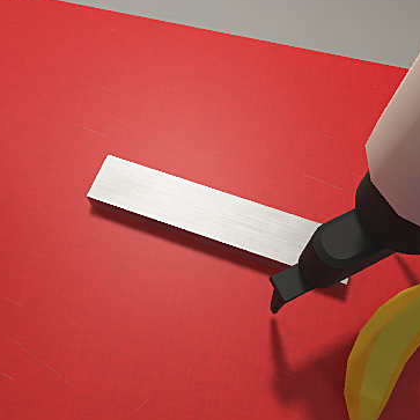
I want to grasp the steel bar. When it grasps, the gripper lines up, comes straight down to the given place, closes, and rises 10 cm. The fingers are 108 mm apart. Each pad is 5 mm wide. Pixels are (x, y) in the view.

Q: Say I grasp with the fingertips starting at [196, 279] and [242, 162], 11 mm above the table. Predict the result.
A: It's held firmly, and lifts cleanly.
